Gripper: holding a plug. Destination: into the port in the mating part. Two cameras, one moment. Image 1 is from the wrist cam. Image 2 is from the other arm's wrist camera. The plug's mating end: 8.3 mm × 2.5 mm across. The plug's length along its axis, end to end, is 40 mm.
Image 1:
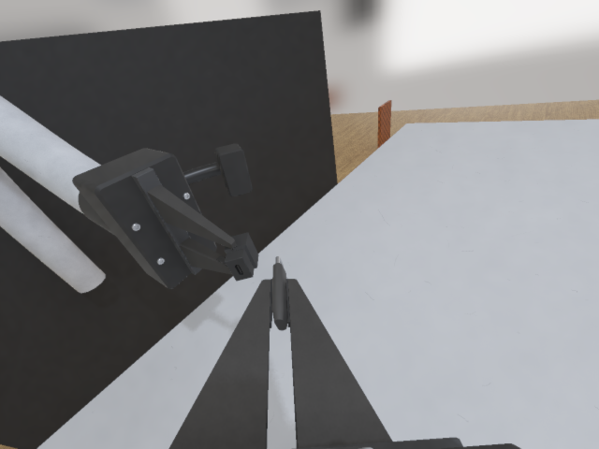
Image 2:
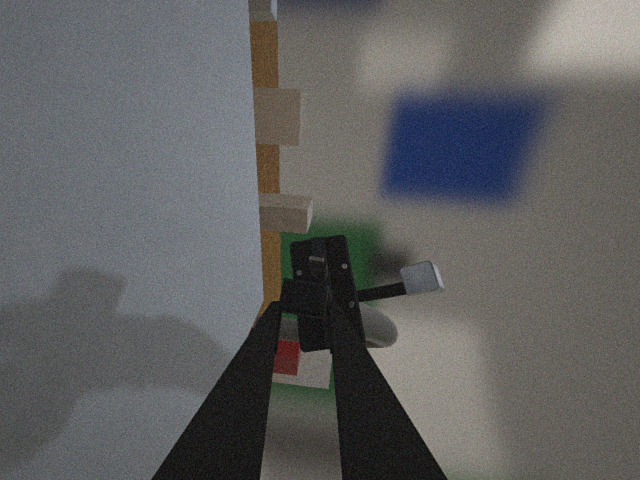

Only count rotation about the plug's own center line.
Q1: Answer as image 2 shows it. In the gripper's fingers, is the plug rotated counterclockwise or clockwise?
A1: clockwise
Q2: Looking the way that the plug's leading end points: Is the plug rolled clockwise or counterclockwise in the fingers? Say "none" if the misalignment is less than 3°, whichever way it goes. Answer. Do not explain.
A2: counterclockwise
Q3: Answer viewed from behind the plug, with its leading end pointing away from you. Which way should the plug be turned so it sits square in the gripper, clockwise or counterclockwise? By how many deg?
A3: clockwise, 19°
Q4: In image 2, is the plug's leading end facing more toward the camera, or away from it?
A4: toward
